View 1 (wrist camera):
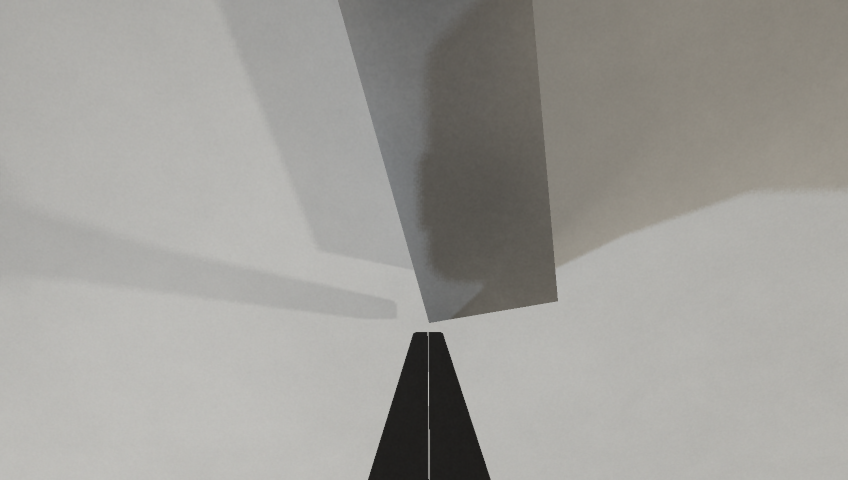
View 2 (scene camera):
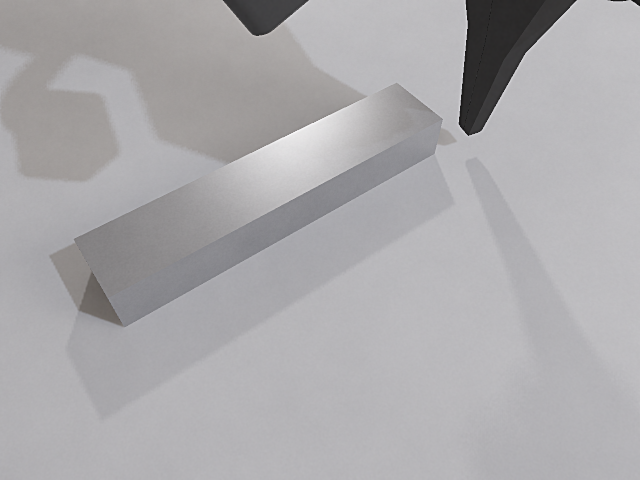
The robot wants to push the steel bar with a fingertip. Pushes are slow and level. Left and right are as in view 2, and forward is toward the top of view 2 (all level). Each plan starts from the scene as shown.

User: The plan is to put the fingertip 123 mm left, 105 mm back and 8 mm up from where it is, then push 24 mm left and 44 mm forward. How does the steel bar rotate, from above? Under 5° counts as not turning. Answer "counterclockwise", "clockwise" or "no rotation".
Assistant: clockwise

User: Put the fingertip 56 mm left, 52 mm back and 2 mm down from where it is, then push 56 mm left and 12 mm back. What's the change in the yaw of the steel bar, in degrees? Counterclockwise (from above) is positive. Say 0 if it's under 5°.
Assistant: -10

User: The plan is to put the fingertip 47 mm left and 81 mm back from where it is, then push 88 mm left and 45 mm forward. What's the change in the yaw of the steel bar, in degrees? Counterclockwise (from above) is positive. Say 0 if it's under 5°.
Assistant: -32

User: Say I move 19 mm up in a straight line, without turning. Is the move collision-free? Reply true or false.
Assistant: true

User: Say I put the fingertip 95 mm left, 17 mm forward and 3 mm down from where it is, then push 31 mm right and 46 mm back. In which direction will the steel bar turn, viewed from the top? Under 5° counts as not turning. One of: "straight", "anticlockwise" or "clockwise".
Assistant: clockwise

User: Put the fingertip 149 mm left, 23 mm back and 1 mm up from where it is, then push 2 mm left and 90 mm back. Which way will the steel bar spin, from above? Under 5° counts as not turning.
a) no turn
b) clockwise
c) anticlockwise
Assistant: c

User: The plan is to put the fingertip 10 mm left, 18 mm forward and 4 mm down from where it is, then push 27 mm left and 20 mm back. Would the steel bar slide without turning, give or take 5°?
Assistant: Yes

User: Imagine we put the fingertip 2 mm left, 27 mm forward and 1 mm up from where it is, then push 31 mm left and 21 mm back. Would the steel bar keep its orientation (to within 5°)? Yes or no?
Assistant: Yes

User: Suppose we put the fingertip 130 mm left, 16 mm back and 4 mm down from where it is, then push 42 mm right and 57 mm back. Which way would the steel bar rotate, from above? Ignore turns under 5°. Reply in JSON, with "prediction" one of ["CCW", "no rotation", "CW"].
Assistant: {"prediction": "CCW"}

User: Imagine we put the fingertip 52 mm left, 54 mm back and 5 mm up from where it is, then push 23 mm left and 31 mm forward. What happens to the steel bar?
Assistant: It slides, and turns counterclockwise by about 20° (seen from above).
